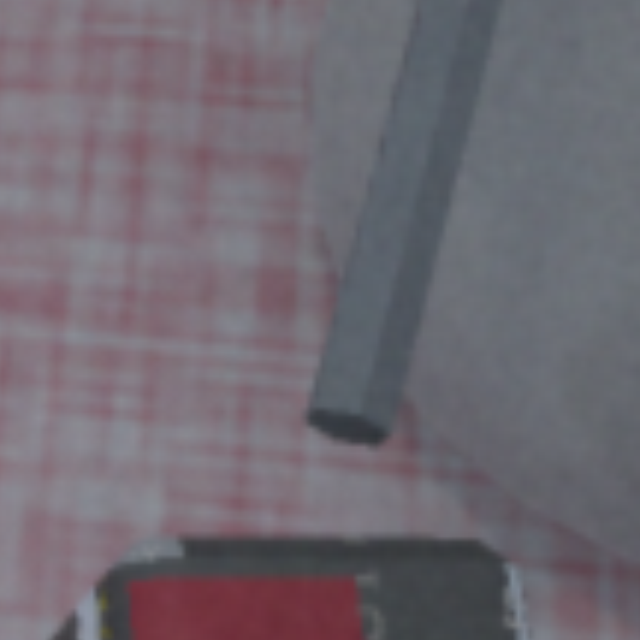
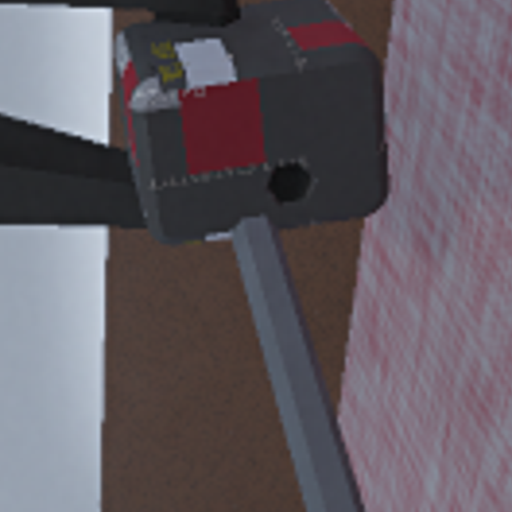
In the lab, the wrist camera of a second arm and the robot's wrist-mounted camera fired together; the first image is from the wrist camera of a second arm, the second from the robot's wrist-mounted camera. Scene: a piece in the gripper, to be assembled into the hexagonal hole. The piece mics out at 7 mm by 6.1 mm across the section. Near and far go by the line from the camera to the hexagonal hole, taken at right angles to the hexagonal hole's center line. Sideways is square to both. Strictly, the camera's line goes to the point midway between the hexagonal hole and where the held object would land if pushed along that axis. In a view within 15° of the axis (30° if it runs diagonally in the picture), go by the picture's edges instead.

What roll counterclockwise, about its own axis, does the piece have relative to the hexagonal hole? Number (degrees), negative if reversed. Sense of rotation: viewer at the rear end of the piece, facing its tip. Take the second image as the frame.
-1
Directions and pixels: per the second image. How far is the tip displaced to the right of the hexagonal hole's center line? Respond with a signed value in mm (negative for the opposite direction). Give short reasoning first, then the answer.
Tip at [254, 231], hexagonal hole at [290, 184]
Gap along the axis ≈ 12.0 mm
Pushed straight in, it lands at [240, 199]
Its miss has a component of 52.0 px left
Scale that way ≈ 6.43 px/mm
Offset = 52.0 / 6.43 = 8.1 mm
So: -8.1
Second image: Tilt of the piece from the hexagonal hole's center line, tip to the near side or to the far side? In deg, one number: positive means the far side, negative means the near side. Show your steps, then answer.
If it were straight, the piece would be seen about 27° from end-on
It's seen about 47° from end-on
Its rear end leans 47 - 27 = 20° to the far side, so its tip points to the near side
So: -20
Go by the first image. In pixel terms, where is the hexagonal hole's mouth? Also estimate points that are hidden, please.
[318, 601]
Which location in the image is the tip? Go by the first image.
[347, 428]
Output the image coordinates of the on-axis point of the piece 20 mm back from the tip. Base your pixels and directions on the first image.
[404, 210]
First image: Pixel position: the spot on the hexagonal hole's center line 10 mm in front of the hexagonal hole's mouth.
[304, 480]
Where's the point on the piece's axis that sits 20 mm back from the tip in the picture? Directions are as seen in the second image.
[283, 331]
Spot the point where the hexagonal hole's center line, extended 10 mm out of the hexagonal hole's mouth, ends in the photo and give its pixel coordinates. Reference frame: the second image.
[304, 209]
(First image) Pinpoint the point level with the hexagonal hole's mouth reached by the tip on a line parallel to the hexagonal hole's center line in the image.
[365, 578]
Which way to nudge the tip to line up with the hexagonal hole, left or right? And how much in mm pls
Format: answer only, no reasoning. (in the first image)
3.7 mm left
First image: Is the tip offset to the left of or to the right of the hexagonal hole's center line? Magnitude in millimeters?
3.7 mm right
